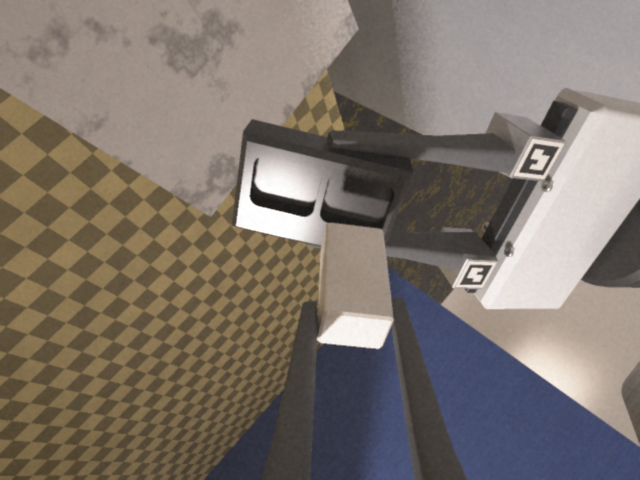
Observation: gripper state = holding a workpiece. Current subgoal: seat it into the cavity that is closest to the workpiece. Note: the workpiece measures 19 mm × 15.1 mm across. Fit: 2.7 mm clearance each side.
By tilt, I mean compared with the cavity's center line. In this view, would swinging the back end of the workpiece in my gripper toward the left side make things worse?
No
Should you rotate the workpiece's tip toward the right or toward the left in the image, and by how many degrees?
Toward the right, 3°
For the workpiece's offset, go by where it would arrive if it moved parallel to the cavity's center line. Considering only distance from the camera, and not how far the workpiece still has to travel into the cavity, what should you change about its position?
Move it closer to the camera
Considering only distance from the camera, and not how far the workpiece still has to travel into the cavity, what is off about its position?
It is too far from the camera
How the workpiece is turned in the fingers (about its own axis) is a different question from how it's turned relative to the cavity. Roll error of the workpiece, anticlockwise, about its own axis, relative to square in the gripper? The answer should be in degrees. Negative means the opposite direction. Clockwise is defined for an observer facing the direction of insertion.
-13
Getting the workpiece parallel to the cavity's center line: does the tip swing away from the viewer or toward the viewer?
away
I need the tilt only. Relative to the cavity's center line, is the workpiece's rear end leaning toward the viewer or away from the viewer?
away
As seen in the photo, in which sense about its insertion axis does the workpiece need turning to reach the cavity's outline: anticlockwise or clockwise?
clockwise
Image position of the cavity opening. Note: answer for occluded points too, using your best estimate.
(356, 204)
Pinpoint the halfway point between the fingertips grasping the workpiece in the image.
(353, 309)
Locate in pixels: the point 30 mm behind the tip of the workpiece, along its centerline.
(353, 313)
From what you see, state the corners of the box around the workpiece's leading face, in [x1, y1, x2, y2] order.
[322, 222, 380, 257]
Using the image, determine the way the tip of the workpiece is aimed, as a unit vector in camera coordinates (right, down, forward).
[0.03, -0.69, 0.73]
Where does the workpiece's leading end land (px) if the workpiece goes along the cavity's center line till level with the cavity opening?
(352, 216)
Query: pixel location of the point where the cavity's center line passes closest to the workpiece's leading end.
(355, 228)
